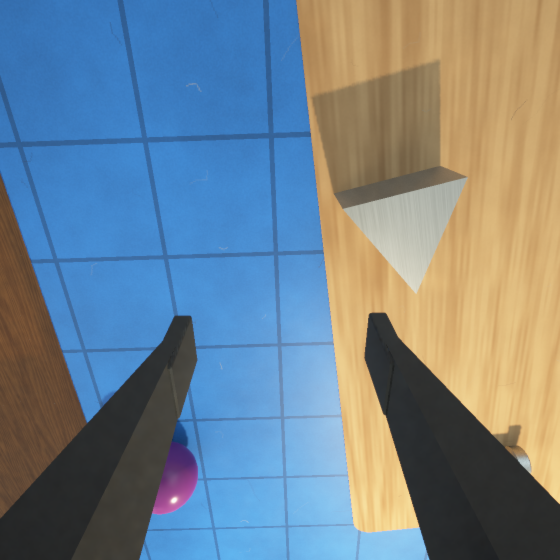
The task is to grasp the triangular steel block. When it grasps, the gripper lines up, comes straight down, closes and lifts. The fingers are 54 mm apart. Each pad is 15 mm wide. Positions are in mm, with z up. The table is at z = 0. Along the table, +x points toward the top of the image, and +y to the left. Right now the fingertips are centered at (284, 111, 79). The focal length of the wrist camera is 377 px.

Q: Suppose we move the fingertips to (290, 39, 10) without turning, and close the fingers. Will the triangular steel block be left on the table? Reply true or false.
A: true
